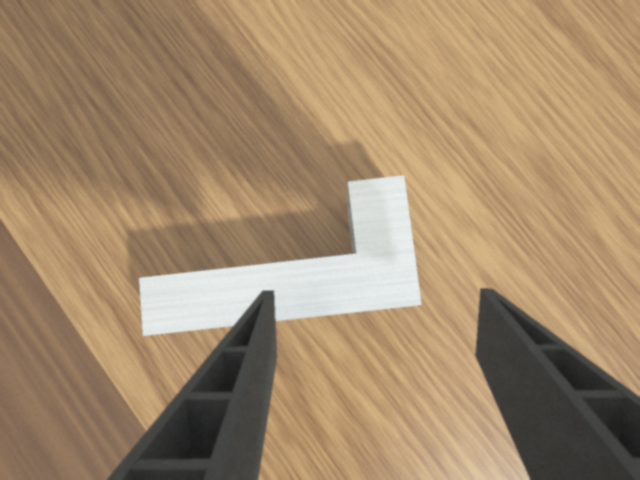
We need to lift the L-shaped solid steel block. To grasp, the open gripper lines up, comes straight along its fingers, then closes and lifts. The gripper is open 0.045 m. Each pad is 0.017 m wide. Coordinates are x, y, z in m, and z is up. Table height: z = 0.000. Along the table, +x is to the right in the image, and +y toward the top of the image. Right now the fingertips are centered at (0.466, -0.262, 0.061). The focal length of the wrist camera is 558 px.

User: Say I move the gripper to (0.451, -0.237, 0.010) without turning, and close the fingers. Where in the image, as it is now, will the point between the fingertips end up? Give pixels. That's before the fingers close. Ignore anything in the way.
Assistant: (314, 241)

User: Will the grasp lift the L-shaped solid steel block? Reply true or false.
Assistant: false

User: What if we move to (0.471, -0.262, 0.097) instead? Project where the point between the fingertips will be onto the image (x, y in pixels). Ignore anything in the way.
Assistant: (423, 327)
